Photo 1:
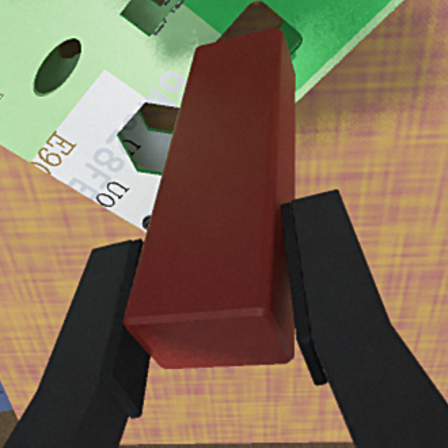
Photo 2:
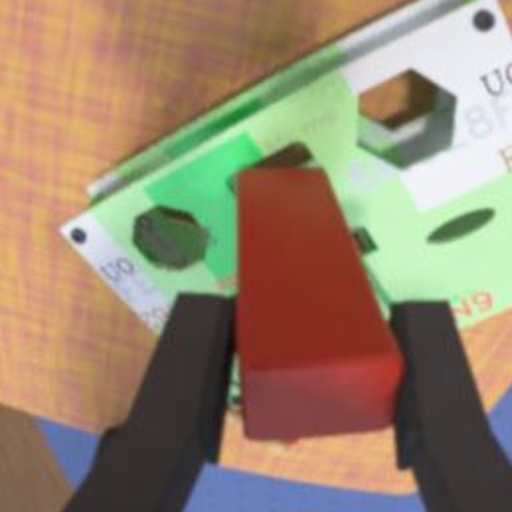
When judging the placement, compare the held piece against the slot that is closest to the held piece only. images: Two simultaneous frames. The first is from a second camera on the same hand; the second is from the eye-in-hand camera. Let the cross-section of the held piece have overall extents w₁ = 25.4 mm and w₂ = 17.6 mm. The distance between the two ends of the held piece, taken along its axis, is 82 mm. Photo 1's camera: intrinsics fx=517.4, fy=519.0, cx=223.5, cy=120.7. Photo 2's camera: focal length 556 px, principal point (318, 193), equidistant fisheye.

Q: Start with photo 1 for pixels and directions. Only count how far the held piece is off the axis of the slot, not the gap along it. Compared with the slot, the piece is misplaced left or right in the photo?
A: Left

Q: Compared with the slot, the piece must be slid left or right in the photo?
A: Right

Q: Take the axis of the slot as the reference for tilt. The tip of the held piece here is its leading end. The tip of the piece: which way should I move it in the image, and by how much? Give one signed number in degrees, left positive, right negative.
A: 6.1°

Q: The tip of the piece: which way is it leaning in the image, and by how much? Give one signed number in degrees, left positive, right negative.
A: -6.1°

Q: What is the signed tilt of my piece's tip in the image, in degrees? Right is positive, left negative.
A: 6.1°

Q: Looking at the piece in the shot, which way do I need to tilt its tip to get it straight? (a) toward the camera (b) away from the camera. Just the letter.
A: b

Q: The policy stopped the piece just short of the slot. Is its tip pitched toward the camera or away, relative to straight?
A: Its tip is pitched toward the camera.

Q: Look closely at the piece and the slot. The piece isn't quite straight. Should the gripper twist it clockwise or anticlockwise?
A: anticlockwise

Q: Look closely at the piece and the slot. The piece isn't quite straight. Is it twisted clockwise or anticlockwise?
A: clockwise

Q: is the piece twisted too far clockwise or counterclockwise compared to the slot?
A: clockwise
